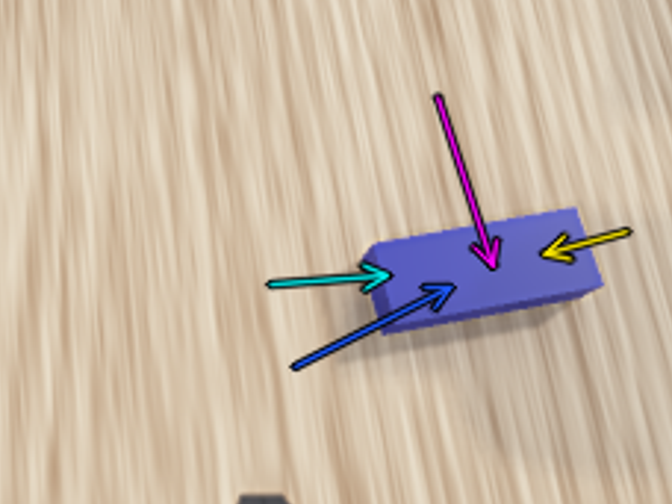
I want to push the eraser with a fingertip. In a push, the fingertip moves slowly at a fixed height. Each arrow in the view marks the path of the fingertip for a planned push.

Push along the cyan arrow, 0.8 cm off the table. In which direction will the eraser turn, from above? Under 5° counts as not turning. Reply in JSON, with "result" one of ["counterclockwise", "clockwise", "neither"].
{"result": "neither"}
